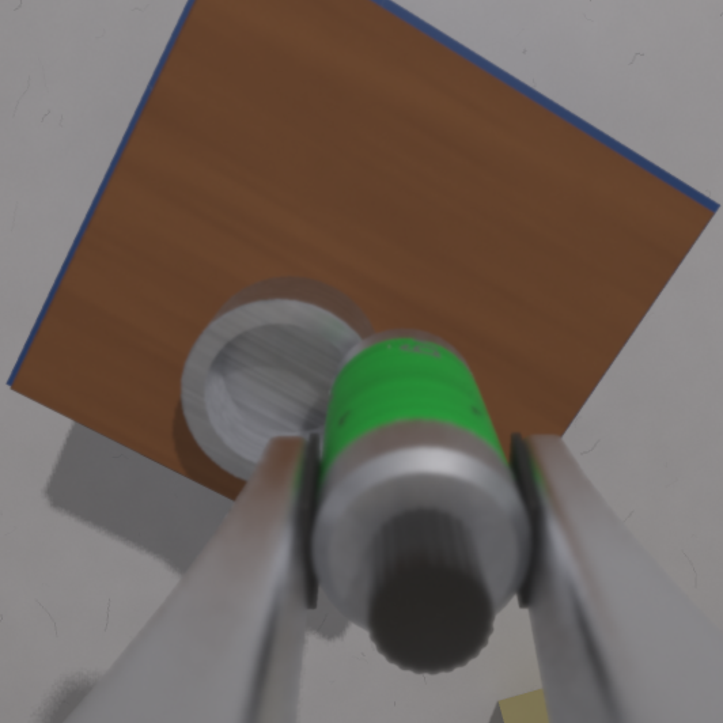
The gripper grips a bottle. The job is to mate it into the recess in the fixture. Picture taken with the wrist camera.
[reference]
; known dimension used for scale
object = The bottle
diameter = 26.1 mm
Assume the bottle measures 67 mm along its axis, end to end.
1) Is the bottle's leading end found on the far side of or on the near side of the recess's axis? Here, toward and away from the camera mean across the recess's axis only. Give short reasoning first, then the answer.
Leading end at (402, 395), recess at (281, 397)
Gap along the axis ≈ 1.6 mm
Pushed straight in, it lands at (402, 392)
Its miss has a component of 19.5 px to the near side
Scale that way ≈ 5.16 px/mm
Offset = 19.5 / 5.16 = 3.8 mm
So: Near side

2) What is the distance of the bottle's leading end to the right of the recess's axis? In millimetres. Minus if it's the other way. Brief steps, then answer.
Leading end at (402, 395), recess at (281, 397)
Gap along the axis ≈ 1.6 mm
Pushed straight in, it lands at (402, 392)
Its miss has a component of 119.1 px right
Scale that way ≈ 5.5 px/mm
Offset = 119.1 / 5.5 = 21.7 mm
So: +21.7

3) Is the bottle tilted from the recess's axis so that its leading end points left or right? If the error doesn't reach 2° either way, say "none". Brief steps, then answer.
Leading end at (402, 395)
50 mm back along its center line: (420, 537)
If it were straight, that would be at (414, 537)
The difference has a component of 6.2 px right
At about 8.18 px/mm, that's 6.2 / 8.18 = 0.8 mm
Its back end leans asin(0.8 / 50) = 1° that way, so its leading end points left
So: none
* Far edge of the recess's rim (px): (274, 467)
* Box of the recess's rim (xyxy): [204, 324, 357, 467]
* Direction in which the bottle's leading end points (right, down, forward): [-0.02, -0.28, 0.96]
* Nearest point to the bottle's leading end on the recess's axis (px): (280, 400)
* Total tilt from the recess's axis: 1°
